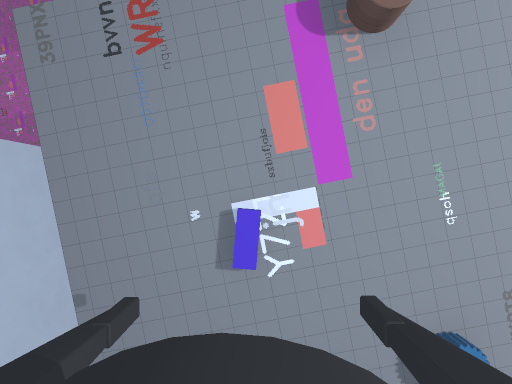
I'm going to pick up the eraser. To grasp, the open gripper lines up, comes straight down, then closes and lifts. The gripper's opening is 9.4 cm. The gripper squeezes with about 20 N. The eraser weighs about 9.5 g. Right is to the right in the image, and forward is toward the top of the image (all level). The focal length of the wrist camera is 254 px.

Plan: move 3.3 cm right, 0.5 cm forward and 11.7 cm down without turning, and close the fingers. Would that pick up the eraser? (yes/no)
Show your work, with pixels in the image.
Open fingertips: (238, 239) and (344, 238)
Their height above the table: 0.5 cm
Way in: a finger hits the eraser at (236, 245).
Answer: no

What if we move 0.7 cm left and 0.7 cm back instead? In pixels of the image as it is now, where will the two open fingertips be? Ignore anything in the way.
(124, 322) and (343, 321)

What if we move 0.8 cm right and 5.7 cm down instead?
(192, 265) and (336, 264)
